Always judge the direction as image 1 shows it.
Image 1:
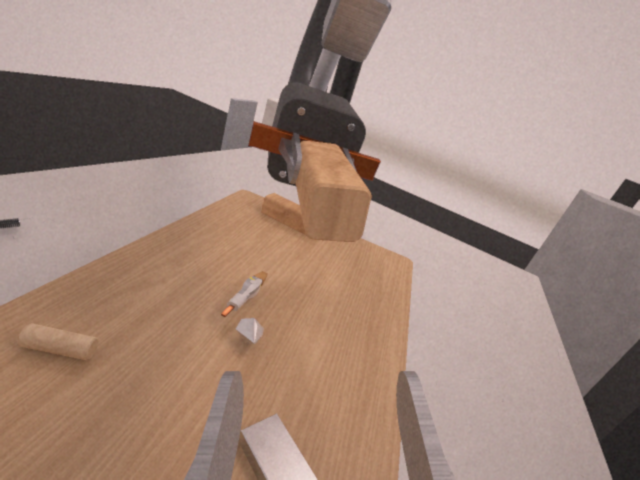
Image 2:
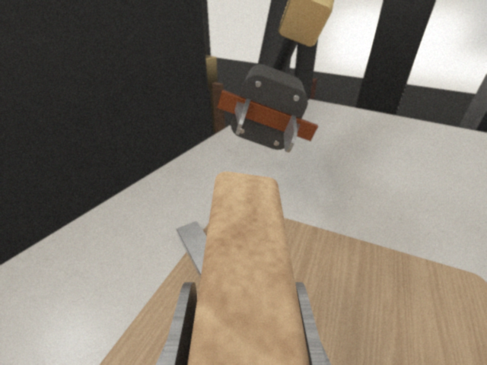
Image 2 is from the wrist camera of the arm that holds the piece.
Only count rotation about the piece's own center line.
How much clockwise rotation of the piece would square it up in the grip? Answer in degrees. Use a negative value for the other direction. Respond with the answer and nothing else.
10
